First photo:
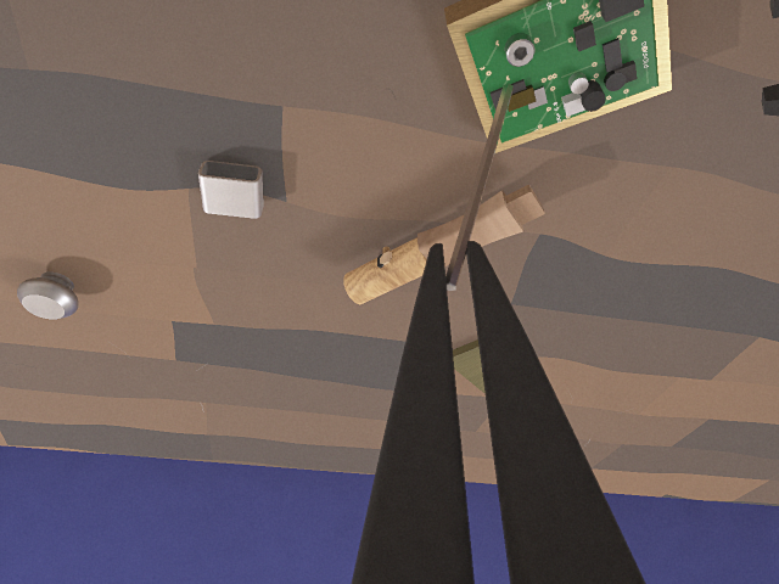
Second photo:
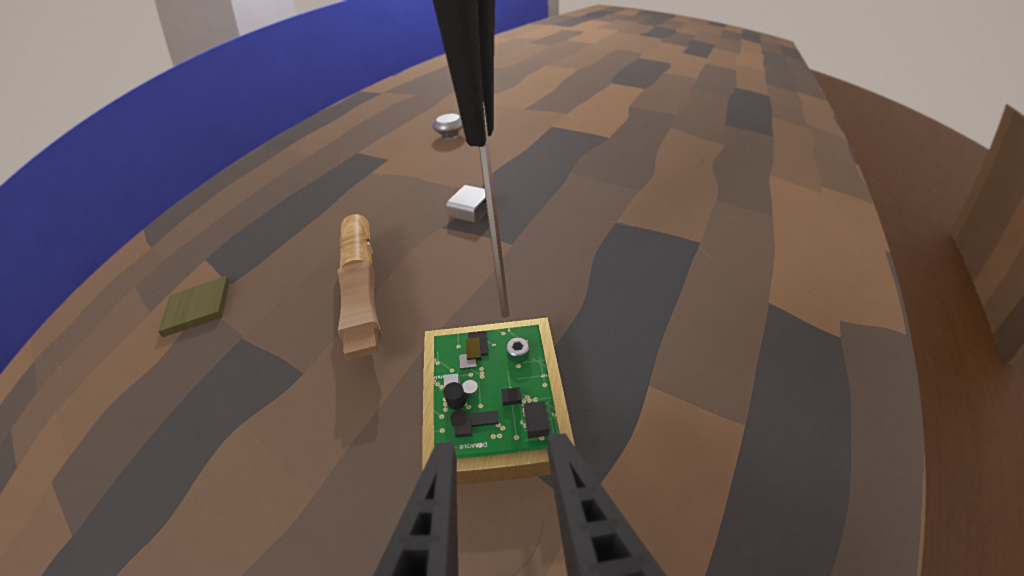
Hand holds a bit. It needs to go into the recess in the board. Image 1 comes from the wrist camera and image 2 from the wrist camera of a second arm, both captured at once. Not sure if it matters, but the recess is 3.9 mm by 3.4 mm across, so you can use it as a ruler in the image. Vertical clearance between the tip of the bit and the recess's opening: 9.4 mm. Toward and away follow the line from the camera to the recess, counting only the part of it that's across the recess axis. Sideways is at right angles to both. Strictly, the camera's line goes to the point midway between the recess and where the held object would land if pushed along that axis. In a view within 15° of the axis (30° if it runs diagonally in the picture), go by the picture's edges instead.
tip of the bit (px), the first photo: [508, 87]
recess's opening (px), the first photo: [520, 53]
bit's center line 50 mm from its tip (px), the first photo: [469, 219]
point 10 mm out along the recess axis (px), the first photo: [526, 70]
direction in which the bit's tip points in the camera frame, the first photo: [0.29, -0.81, 0.50]
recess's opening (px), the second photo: [517, 345]
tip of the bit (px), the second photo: [505, 316]
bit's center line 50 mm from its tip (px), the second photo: [486, 167]
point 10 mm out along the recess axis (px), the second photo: [516, 327]
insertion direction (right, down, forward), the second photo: [0.05, 0.71, 0.70]
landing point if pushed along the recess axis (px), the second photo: [507, 333]
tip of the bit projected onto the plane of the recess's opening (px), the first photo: [503, 71]
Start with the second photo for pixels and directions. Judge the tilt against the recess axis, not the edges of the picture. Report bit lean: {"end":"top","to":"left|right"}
{"end":"top","to":"left"}
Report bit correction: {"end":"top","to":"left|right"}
{"end":"top","to":"right"}
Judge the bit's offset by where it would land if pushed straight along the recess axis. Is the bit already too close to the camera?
No
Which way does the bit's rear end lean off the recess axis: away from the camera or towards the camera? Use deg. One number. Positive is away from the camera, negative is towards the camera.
19
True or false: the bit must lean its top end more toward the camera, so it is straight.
True
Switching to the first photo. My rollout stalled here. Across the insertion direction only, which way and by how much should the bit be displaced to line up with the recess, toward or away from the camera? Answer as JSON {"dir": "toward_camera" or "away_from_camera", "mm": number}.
{"dir": "toward_camera", "mm": 3}
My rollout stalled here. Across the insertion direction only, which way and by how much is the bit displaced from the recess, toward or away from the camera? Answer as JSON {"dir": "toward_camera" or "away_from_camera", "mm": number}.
{"dir": "away_from_camera", "mm": 3}
